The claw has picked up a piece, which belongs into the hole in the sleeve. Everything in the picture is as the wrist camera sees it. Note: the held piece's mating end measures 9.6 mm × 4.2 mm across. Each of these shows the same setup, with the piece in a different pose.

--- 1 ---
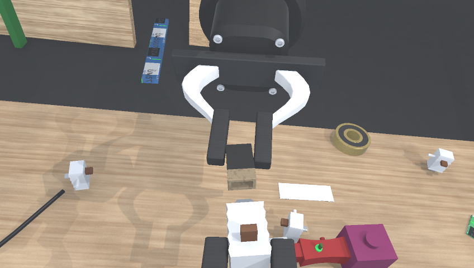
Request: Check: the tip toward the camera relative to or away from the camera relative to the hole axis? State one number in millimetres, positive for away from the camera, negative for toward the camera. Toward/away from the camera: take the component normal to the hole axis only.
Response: -2

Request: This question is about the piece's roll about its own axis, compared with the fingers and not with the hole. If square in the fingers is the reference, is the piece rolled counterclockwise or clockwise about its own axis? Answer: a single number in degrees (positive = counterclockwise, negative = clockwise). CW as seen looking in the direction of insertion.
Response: 0
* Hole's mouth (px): [242, 184]
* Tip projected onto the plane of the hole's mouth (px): [242, 182]
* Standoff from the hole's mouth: 11 mm

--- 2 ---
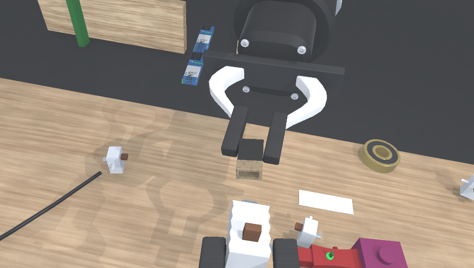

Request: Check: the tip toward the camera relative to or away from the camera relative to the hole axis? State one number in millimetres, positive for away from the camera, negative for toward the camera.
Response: -6

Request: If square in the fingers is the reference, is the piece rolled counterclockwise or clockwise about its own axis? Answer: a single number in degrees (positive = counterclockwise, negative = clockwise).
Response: -11
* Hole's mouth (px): [249, 174]
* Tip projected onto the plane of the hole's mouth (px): [252, 165]
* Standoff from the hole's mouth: 23 mm

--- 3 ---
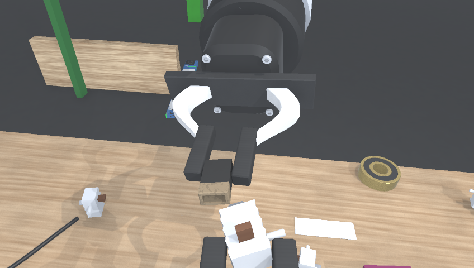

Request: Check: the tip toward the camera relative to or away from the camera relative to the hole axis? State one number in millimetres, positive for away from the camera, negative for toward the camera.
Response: +1

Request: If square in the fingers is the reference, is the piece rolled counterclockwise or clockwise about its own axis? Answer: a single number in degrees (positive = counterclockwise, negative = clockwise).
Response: +10
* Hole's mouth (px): [214, 199]
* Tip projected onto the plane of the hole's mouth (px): [236, 203]
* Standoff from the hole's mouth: 1 mm

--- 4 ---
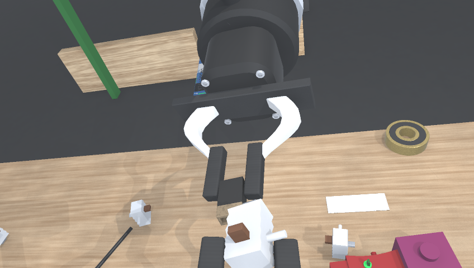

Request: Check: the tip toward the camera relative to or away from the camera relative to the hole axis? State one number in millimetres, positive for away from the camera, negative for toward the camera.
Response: -21

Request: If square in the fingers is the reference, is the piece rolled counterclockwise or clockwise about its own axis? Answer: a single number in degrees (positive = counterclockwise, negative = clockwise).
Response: +27
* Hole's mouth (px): [231, 219]
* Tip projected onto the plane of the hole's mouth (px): [250, 191]
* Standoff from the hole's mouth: 7 mm

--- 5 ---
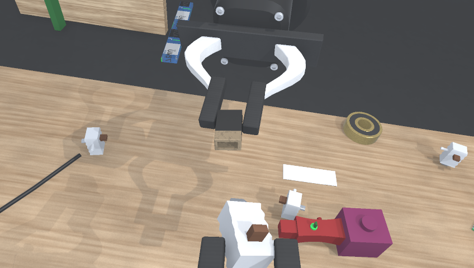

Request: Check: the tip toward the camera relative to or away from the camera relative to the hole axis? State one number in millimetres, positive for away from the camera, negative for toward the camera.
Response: +4

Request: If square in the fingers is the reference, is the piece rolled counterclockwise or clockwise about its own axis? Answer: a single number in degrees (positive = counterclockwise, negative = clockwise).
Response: -23
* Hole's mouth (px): [227, 145]
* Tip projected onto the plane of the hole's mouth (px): [238, 151]
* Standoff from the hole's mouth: 29 mm

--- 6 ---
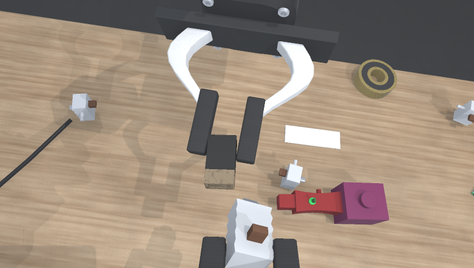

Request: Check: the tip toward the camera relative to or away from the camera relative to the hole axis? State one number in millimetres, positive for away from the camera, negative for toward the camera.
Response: -1

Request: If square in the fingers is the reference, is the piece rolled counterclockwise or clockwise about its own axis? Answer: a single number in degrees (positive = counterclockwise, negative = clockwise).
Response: -20
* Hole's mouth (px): [219, 186]
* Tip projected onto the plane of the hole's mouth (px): [249, 187]
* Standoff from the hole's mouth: 6 mm

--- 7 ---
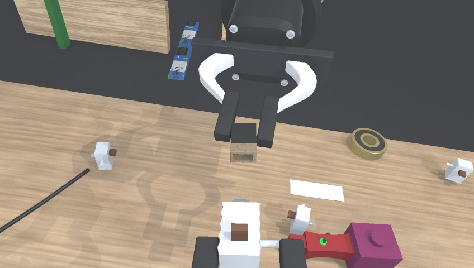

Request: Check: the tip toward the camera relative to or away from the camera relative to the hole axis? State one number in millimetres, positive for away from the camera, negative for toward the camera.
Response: 0

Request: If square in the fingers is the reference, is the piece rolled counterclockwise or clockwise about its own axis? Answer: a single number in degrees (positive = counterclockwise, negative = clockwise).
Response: 0
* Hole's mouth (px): [243, 157]
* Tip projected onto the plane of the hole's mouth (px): [243, 157]
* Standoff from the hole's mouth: 28 mm

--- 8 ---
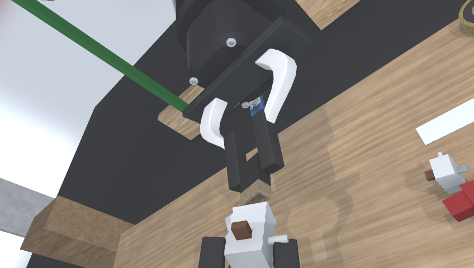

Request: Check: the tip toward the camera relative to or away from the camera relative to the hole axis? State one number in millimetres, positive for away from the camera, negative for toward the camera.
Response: 0

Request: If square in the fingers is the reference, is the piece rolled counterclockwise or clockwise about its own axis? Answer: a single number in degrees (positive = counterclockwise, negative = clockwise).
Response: +20
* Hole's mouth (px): [255, 201]
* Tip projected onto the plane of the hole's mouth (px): [255, 201]
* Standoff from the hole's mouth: 2 mm
